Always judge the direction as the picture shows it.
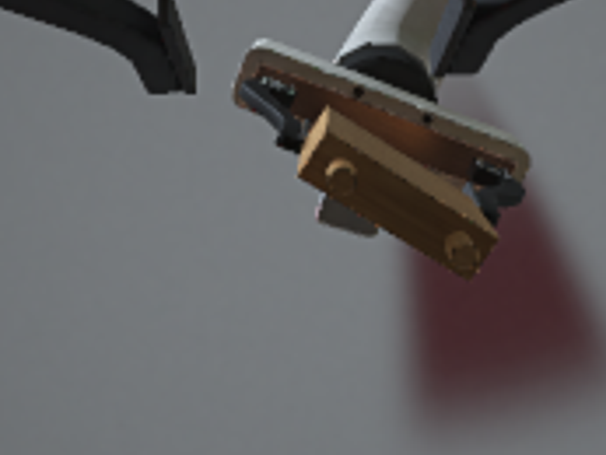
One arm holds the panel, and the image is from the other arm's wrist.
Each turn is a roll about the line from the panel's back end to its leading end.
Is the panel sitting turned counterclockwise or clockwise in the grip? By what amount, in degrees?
11° clockwise
